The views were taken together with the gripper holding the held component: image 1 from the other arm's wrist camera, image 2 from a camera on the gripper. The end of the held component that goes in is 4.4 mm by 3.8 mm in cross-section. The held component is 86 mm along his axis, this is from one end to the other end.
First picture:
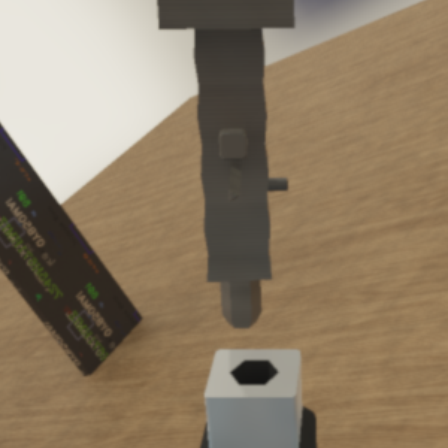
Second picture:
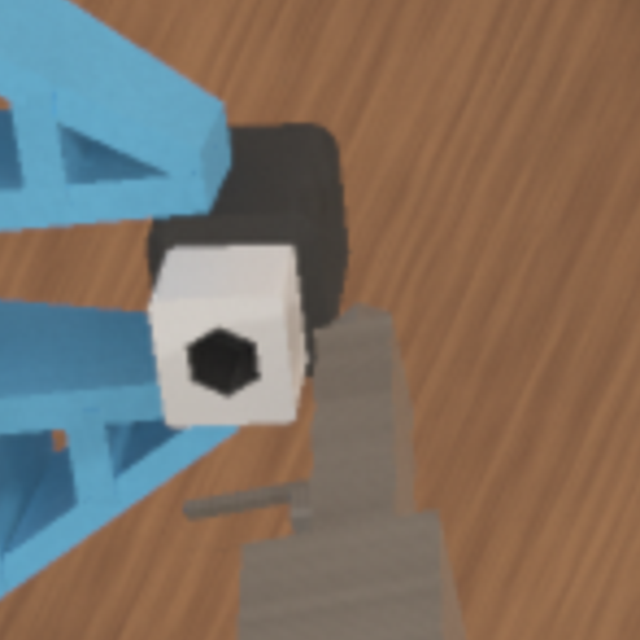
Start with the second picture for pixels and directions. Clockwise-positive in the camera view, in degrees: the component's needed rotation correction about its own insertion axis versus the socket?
6°
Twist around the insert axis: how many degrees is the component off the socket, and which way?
6°, counterclockwise
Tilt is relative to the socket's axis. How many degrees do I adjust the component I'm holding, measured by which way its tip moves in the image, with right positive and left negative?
4°
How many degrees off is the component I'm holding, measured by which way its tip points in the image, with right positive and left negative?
-4°
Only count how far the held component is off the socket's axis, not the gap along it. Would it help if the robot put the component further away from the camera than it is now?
Yes
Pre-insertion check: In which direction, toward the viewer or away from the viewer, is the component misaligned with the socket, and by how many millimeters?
Toward the viewer, 4.7 mm
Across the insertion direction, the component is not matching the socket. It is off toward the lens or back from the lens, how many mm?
Toward the lens, 4.7 mm.
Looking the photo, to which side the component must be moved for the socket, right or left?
Left
